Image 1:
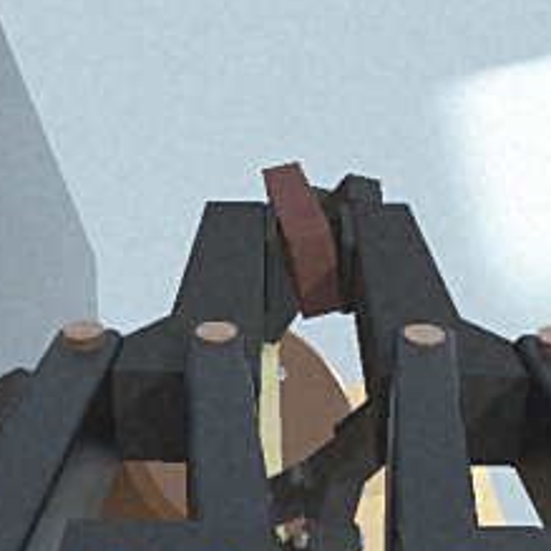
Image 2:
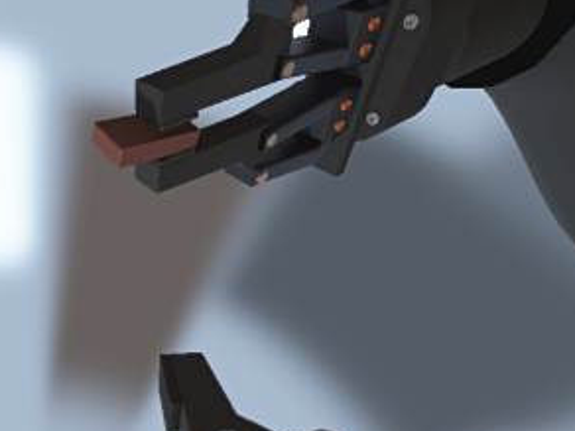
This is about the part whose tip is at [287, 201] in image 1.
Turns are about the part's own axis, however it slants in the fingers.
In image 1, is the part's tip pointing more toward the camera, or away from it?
Away
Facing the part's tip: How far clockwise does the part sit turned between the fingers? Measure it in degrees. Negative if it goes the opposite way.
12
